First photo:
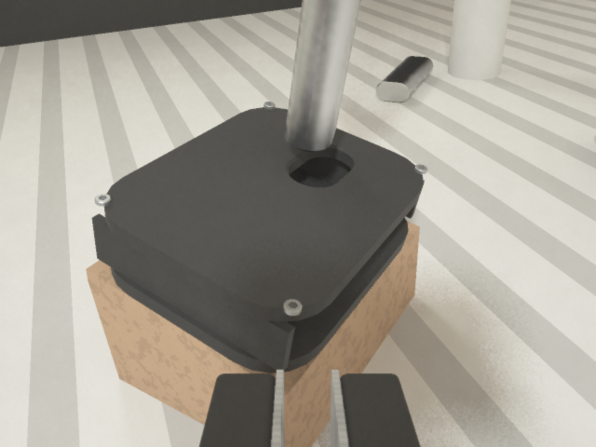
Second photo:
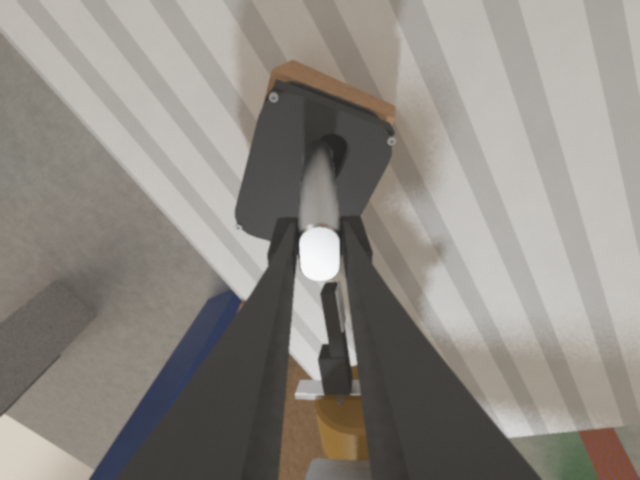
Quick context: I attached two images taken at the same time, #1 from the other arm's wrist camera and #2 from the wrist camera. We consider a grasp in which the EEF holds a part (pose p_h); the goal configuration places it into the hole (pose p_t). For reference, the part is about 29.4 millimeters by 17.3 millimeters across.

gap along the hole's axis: 10.8 mm
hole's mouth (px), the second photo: [328, 158]
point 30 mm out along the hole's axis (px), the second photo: [330, 182]
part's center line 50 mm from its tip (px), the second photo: [318, 210]
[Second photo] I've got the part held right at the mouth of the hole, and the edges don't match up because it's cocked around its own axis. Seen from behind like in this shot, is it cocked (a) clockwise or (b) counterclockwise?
b
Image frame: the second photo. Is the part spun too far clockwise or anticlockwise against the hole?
anticlockwise
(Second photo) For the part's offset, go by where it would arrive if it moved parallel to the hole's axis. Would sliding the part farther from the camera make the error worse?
No
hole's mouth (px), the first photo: [322, 164]
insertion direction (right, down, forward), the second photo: [-0.01, -0.62, 0.79]
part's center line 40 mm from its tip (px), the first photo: [328, 25]
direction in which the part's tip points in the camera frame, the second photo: [-0.01, -0.61, 0.79]
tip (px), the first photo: [310, 133]
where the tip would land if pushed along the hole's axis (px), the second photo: [317, 156]
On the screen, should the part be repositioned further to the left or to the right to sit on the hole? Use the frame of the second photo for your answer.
It should be repositioned further to the right.
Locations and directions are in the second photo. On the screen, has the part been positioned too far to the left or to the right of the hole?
It has been positioned too far to the left.
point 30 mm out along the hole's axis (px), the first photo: [335, 91]
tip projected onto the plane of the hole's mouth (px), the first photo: [306, 158]
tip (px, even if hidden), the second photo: [317, 163]
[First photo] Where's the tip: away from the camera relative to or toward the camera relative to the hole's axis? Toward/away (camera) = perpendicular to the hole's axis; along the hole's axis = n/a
away
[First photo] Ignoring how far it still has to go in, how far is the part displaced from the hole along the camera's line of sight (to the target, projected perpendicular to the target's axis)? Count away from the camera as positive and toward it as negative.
+2.6 mm
